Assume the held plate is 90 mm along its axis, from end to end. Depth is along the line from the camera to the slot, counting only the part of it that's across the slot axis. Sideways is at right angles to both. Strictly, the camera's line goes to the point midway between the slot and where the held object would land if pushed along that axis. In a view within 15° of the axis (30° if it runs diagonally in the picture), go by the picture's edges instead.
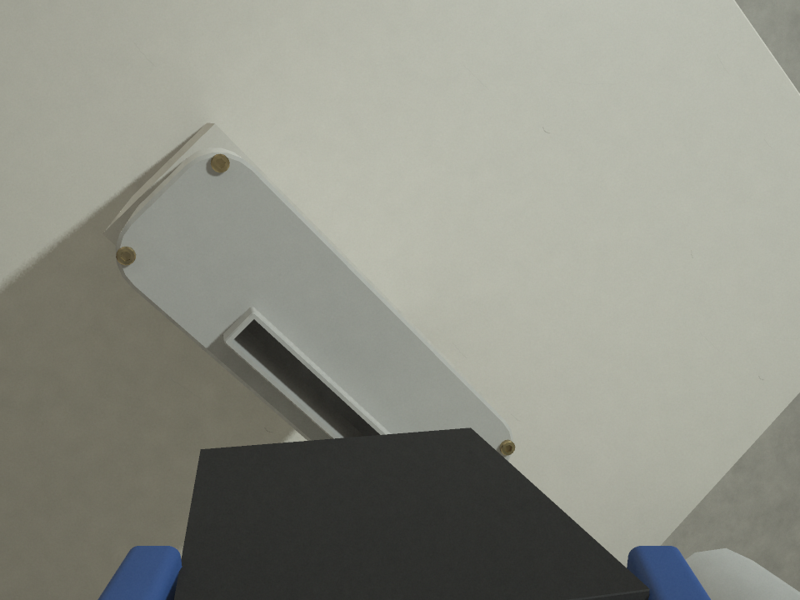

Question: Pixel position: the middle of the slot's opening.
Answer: (334, 413)
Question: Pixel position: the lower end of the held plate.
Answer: (340, 450)
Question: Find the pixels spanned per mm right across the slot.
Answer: 3.6
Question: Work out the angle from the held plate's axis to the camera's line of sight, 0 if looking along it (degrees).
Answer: 18°
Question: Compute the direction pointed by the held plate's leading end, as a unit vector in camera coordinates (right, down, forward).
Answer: [-0.21, -0.10, 0.97]
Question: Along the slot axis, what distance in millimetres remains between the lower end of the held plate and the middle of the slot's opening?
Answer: 21.7 mm
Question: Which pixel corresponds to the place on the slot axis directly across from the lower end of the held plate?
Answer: (349, 444)
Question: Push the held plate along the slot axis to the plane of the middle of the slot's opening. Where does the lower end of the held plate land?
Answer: (326, 418)
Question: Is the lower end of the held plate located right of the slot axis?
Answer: no
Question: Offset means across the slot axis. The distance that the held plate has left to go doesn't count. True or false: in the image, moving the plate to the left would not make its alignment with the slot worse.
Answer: False
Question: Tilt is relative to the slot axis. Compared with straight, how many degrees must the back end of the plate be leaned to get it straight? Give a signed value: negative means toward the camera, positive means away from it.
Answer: +8°
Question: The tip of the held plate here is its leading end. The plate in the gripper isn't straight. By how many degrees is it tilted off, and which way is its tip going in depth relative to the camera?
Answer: 8°, tip away from the camera
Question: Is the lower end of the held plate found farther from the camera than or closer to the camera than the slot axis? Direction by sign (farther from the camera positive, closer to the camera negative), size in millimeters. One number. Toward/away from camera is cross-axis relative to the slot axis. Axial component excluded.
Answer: 0.5
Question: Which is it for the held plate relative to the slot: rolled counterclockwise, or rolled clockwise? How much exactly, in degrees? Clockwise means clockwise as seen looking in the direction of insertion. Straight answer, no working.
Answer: counterclockwise, 47°
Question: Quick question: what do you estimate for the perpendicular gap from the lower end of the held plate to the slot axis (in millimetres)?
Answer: 2.6 mm
